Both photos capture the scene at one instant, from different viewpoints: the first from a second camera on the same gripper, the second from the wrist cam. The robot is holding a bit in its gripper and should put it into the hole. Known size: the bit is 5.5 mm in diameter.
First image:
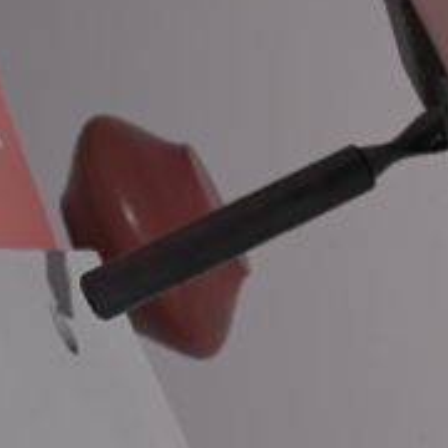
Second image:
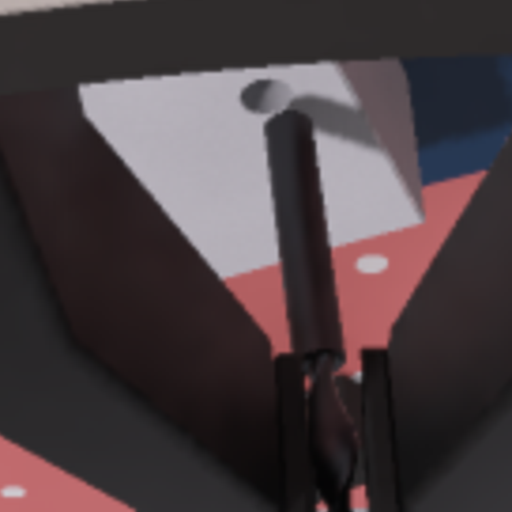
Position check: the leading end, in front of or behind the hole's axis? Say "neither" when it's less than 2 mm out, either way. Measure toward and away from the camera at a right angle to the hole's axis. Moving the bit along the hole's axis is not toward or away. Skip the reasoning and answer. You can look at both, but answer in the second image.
neither
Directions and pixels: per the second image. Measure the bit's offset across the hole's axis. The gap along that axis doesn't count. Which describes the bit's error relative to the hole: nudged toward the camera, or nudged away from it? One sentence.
It's nudged away from the camera.
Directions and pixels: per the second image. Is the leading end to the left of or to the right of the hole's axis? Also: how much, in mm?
right, 2.1 mm
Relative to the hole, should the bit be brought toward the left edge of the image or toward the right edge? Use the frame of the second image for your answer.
It should be brought toward the left edge.
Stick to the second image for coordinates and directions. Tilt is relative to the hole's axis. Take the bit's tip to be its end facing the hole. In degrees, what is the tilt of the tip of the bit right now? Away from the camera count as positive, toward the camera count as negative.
-3°
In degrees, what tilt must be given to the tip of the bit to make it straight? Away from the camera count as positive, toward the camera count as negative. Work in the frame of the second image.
+3°
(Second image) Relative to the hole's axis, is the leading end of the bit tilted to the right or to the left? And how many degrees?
left, 3 deg
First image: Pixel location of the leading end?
(89, 300)
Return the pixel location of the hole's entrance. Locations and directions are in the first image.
(64, 327)
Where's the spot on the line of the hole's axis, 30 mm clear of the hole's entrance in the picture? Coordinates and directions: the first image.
(340, 201)
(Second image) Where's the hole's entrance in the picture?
(267, 97)
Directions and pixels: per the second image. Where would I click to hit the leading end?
(287, 122)
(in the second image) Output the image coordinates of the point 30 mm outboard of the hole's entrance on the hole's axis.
(280, 320)
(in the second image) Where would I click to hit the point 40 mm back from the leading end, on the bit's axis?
(331, 444)
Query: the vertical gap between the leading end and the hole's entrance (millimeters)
2.9 mm
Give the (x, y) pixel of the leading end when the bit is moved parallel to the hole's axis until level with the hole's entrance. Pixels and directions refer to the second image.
(286, 103)
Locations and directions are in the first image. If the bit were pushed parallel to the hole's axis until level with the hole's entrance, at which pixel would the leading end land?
(62, 312)
